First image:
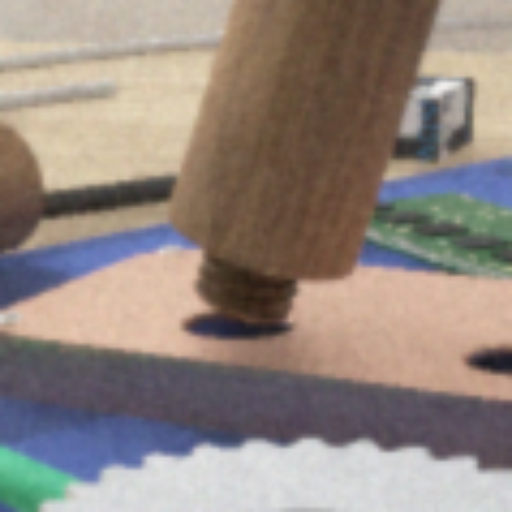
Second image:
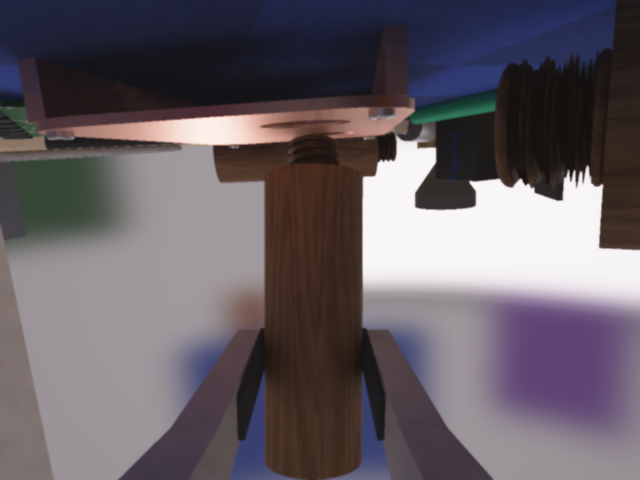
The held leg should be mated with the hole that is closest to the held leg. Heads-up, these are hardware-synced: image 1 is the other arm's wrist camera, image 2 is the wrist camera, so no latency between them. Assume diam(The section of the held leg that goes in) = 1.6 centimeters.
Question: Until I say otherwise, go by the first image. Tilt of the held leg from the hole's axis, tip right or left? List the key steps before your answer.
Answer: Tip at (240, 302)
30 mm back along its center line: (298, 120)
If it were straight, that would be at (238, 107)
The difference has a component of 59.4 px right
At about 6.77 px/mm, that's 59.4 / 6.77 = 8.8 mm
Its tail end leans asin(8.8 / 30) = 17° that way, so its tip points left
Final answer: Left

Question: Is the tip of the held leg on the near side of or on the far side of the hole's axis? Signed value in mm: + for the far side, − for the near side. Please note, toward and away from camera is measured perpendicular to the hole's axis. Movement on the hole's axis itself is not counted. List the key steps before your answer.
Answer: The first image: tip at (240, 302), hole at (238, 324)
The second image: tip at (313, 143), hole at (324, 134)
Let g be the gap along the axis, d the offset away from the first image's camera, and s the offset to the right in the first image
s ≈ 0.4 mm
In the first image it looks 3.3 mm out along the axis: 0.97 g + 0.26 d = 3.3
In the second image it looks -3.3 mm across the axis (right is positive): -0.85 d - 0.52 s = -3.3
Solving: g = 2.4 mm, d = 3.6 mm
Final answer: +3.6

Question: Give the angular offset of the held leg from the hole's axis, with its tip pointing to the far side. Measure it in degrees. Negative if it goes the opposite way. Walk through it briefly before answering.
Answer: If it were straight, the held leg would be seen about 76° from end-on
It's seen about 69° from end-on
Its tail end leans 76 - 69 = 7° to the near side, so its tip points to the far side
Final answer: +7
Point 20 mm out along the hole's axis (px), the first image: (236, 194)
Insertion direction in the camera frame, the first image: [0.02, 0.97, 0.25]
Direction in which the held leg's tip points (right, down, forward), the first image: [-0.26, 0.89, 0.37]
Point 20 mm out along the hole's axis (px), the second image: (328, 200)
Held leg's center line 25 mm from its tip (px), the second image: (313, 224)
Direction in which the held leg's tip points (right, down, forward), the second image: [0.00, -0.99, 0.12]
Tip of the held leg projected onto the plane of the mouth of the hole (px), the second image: (313, 135)
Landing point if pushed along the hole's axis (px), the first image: (240, 317)

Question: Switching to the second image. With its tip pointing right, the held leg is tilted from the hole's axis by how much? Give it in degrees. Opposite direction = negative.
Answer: +3
